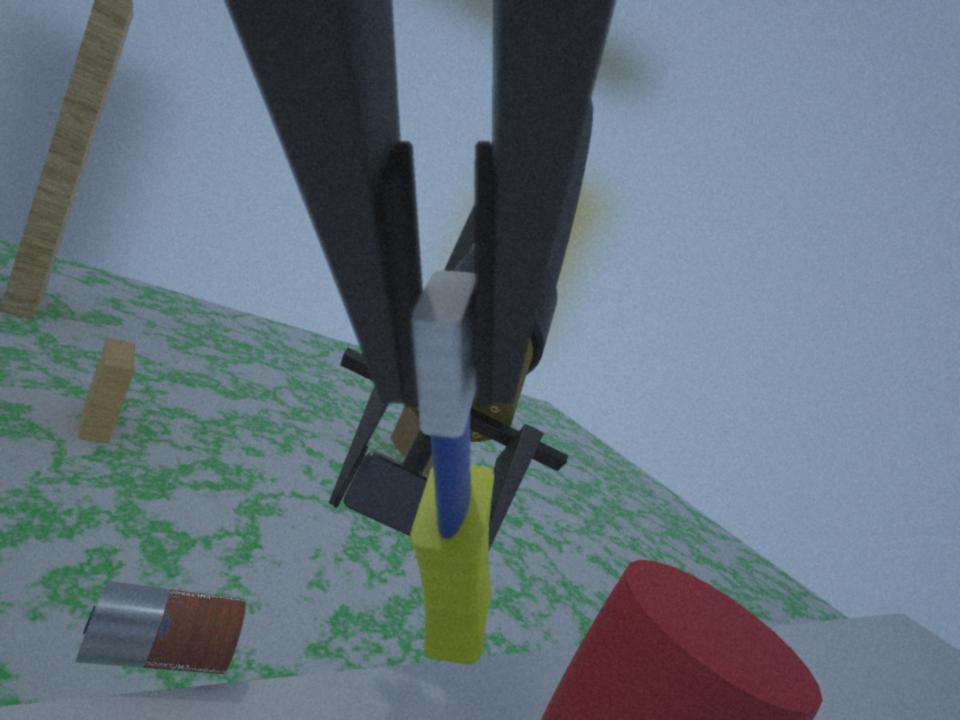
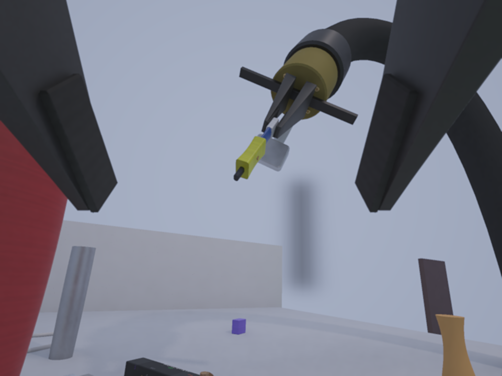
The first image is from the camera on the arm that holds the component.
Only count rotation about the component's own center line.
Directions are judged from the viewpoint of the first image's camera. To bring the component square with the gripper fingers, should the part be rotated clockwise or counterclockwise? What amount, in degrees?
Counterclockwise, 10 degrees
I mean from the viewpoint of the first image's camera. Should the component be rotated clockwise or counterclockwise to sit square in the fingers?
Counterclockwise
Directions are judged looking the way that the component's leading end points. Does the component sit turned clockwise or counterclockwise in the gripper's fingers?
Clockwise
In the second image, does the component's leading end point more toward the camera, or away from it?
Toward
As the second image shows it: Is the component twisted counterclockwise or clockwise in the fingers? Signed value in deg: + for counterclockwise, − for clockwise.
10
